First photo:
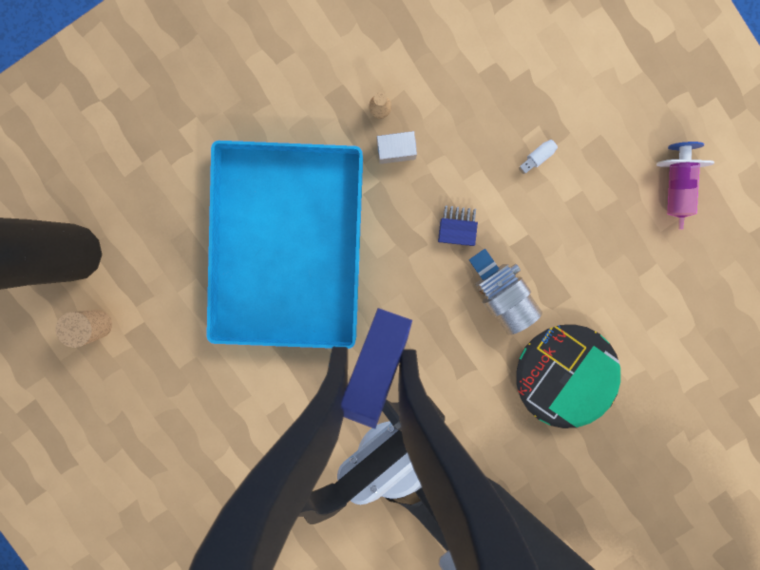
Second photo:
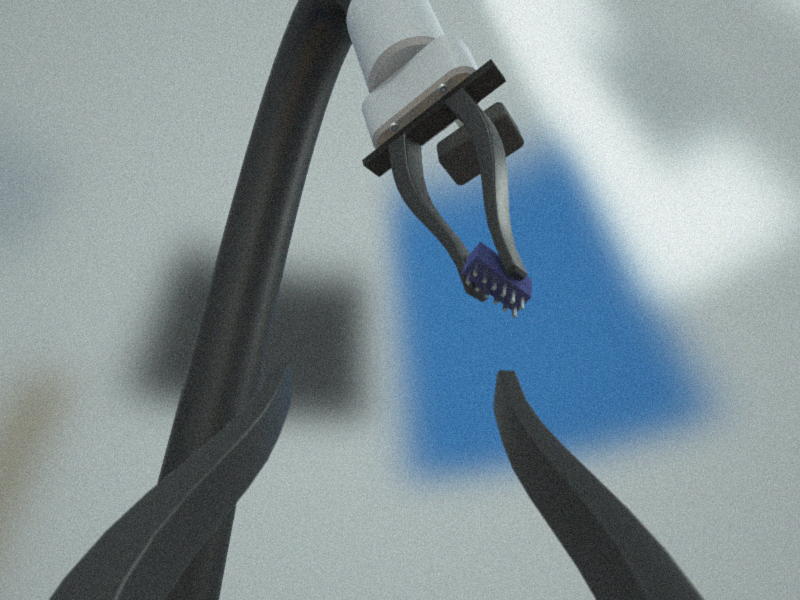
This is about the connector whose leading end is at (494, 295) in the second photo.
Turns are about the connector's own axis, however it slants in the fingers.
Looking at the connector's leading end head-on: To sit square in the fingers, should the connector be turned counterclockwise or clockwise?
Clockwise
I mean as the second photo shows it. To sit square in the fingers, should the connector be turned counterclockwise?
No
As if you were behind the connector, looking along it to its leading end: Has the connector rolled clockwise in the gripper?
Yes
